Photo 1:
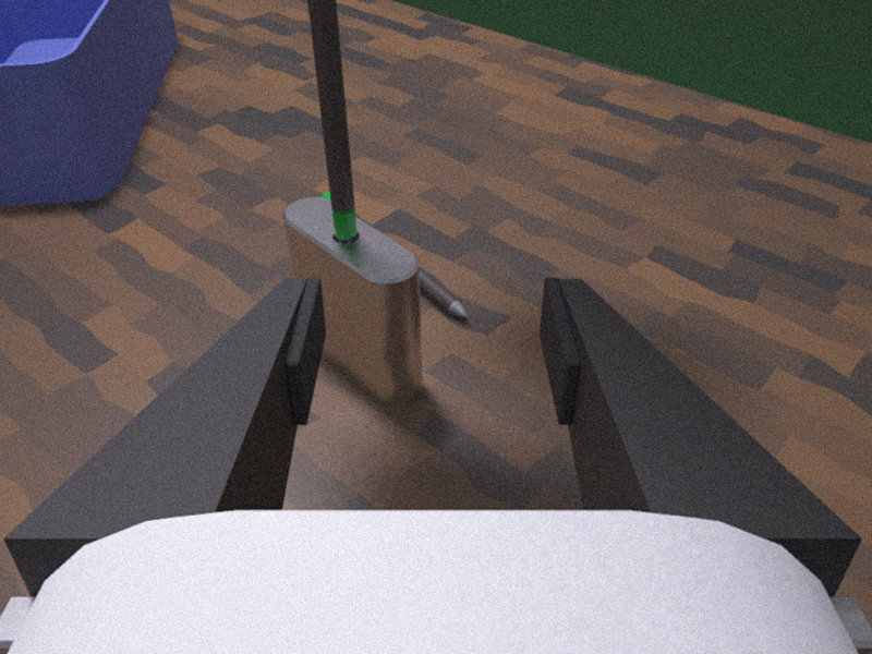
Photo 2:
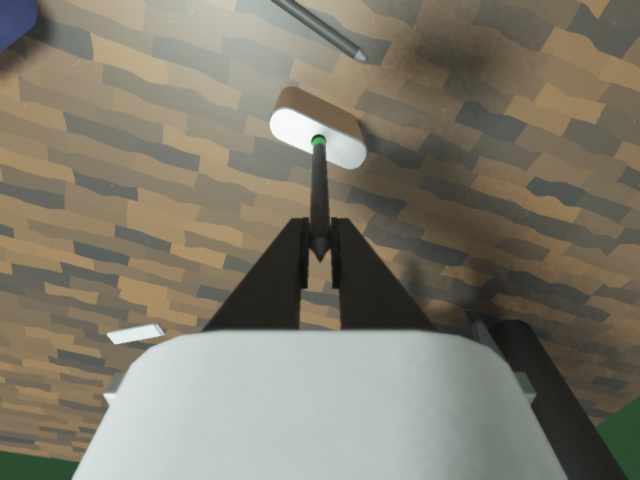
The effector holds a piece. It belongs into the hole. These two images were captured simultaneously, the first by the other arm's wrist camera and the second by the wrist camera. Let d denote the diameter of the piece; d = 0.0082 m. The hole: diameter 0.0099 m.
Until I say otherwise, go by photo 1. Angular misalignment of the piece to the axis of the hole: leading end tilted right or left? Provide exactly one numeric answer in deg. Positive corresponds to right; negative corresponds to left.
-0.2
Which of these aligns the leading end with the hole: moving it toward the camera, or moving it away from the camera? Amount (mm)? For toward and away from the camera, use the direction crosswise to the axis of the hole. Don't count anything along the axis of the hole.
1 mm away
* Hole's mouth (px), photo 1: (346, 236)
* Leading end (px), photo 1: (346, 234)
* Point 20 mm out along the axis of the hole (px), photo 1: (340, 188)
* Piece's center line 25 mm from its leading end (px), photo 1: (339, 173)
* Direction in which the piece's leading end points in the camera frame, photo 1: [0.01, 0.75, 0.67]
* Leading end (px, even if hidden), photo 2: (319, 143)
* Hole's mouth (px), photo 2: (318, 141)
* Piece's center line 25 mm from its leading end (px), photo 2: (319, 157)
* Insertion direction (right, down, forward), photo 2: [0.00, -0.55, 0.83]
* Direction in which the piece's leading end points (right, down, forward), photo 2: [0.00, -0.55, 0.83]
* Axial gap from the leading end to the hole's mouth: 1 mm
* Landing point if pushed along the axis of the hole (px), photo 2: (319, 142)
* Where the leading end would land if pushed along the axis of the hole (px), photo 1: (346, 237)
